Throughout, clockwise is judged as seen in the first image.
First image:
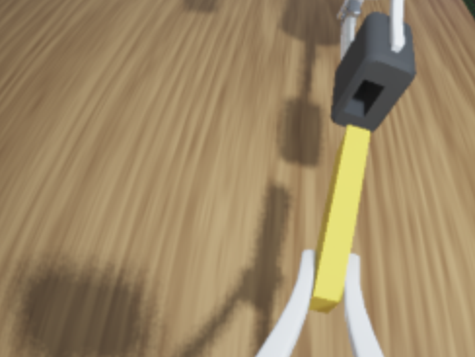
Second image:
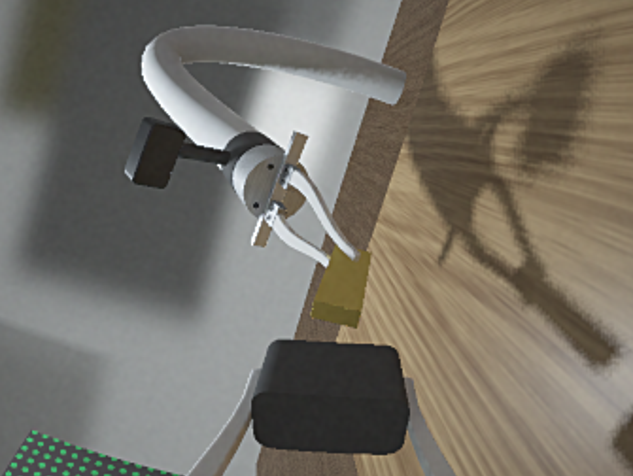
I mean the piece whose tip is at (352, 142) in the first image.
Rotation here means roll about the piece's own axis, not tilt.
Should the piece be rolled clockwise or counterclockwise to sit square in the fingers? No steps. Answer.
counterclockwise
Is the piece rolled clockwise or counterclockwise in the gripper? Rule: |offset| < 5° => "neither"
clockwise
